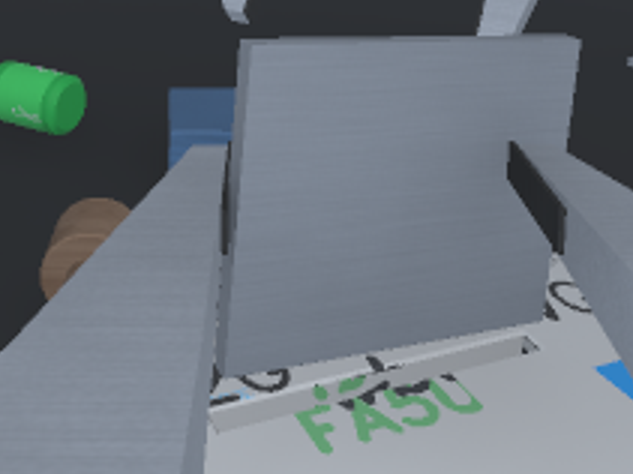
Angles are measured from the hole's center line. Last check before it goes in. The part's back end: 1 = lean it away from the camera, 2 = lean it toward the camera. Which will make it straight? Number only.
2

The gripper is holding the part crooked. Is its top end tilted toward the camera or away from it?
away

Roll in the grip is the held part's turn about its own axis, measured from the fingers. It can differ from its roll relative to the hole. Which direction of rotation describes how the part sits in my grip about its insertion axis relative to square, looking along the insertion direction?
Counterclockwise

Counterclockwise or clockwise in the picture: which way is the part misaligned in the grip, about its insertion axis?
counterclockwise
